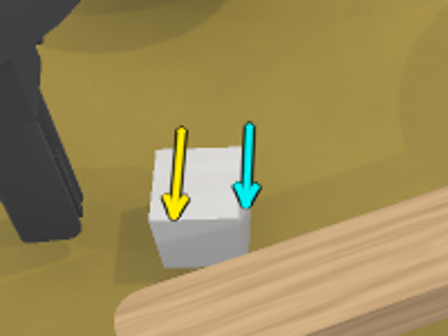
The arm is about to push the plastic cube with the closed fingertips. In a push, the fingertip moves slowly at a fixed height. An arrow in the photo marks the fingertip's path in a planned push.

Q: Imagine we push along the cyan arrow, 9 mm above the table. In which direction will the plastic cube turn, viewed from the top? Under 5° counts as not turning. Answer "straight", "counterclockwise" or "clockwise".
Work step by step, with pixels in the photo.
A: The push goes from [249, 126] to [246, 203].
In the photo, it goes mostly down.
The center of mass is at [202, 208]. Projected to the push's height, it's at [203, 212].
The push's line passes right of the center of mass.
Pushing down, right of the center of mass, turns it clockwise.
Answer: clockwise
